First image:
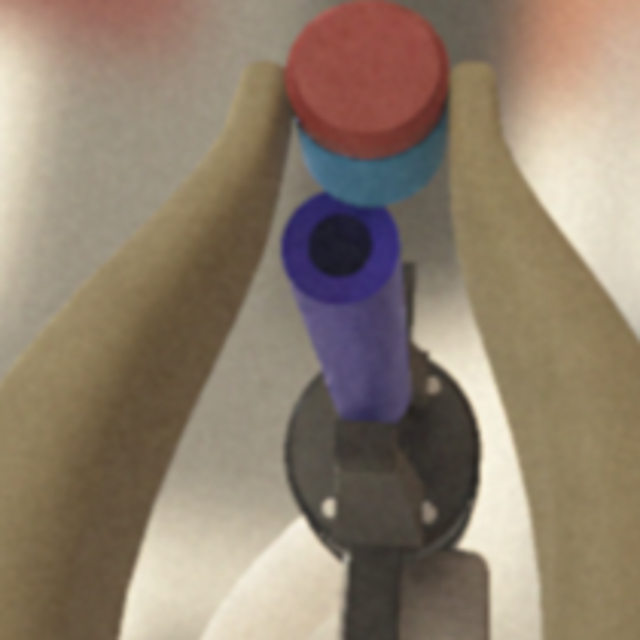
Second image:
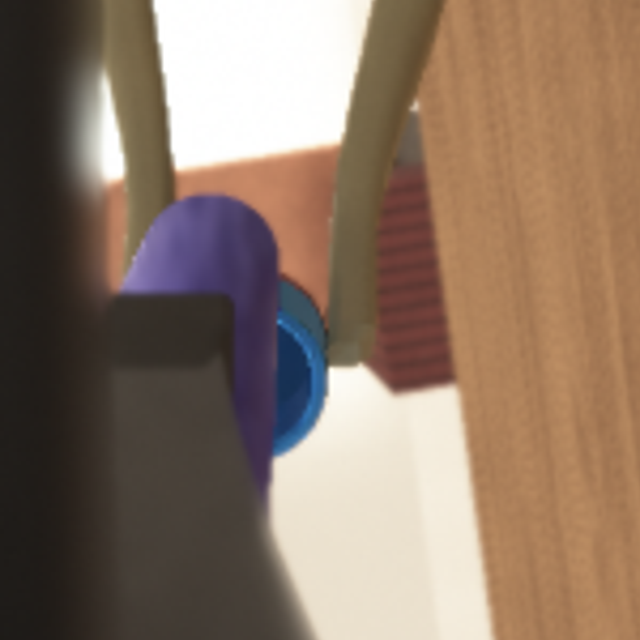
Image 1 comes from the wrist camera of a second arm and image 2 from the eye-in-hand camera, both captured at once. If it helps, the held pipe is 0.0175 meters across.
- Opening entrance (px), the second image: (243, 383)
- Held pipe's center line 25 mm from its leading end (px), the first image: (350, 292)
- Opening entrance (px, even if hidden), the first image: (373, 137)

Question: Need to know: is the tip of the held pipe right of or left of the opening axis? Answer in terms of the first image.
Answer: Left
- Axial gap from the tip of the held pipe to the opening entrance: 2.1 mm
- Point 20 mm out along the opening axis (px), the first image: (378, 184)

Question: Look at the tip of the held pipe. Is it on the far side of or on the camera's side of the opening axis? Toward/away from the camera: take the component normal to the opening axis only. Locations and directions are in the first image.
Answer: Camera's side
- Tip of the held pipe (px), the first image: (340, 245)
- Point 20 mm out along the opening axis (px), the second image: (237, 429)
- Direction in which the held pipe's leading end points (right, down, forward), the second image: [0.00, -0.20, 0.98]
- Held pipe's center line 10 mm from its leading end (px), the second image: (206, 278)
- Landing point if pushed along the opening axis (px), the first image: (339, 240)
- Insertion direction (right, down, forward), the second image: [0.00, -0.20, 0.98]
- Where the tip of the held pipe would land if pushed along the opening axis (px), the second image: (211, 259)
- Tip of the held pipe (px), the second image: (210, 262)

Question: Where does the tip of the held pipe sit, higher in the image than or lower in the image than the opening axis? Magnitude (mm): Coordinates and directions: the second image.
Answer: 16.3 mm higher

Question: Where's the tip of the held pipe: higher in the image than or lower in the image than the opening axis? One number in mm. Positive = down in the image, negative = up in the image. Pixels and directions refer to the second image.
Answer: -16.3
